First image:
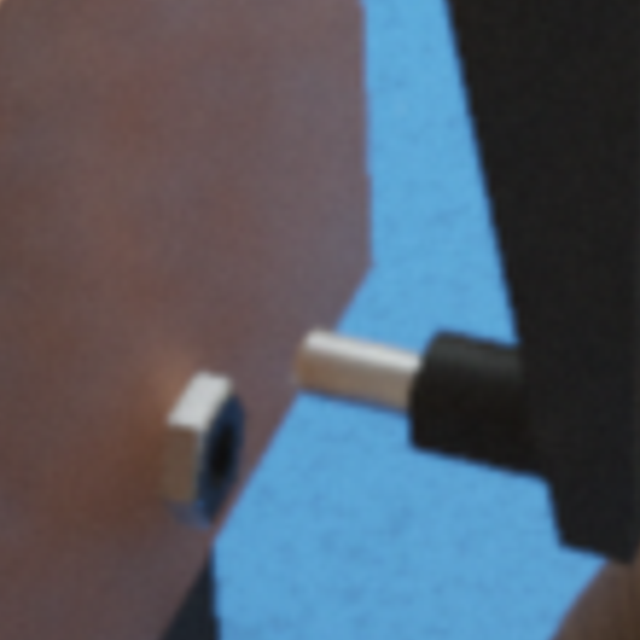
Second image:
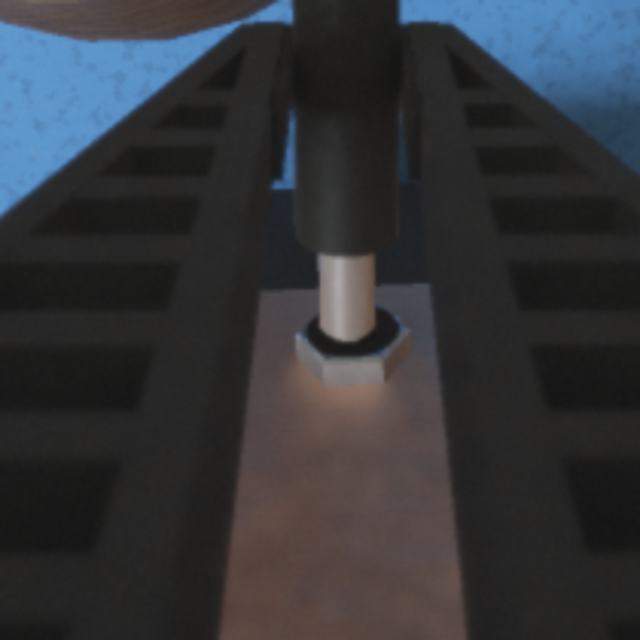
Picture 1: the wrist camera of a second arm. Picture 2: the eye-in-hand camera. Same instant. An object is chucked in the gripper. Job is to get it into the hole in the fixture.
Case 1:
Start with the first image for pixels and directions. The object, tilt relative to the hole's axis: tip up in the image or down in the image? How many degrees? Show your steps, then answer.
Tip at (302, 360)
10 mm back along its center line: (417, 387)
If it were straight, that would be at (419, 383)
The difference has a component of 4.3 px down in the image
At about 12.5 px/mm, that's 4.3 / 12.5 = 0.3 mm
Its tail end leans asin(0.3 / 10) = 2° that way, so its tip points up in the image
Answer: 2° up

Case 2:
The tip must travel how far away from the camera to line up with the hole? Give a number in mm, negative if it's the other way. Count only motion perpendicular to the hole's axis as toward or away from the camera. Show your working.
The first image: tip at (302, 360), hole at (221, 455)
The second image: tip at (347, 329), hole at (352, 330)
Let g be the gap along the axis, d the offset away from the first image's camera, and s the offset downward in the first image
s ≈ -9.0 mm
In the first image it looks 4.9 mm out along the axis: 0.95 g + 0.31 d + 0.01 s = 4.9
In the second image it looks -0.5 mm across the axis (right is positive): -0.73 d + 0.68 s = -0.5
Solving: g = 7.8 mm, d = -7.7 mm
Answer: 7.7

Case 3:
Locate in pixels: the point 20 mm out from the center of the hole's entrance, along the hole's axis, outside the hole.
(447, 502)

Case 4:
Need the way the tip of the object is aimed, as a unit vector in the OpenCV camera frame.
[-0.92, -0.19, 0.34]

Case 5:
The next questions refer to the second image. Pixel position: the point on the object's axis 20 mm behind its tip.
(346, 146)

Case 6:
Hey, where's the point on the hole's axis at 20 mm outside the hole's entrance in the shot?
(343, 166)

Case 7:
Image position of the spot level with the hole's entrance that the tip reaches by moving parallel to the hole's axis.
(351, 396)

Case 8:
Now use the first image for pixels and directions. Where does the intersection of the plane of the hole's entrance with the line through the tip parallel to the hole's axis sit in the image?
(214, 344)

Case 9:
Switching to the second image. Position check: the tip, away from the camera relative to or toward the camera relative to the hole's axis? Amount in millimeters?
11.8 mm toward
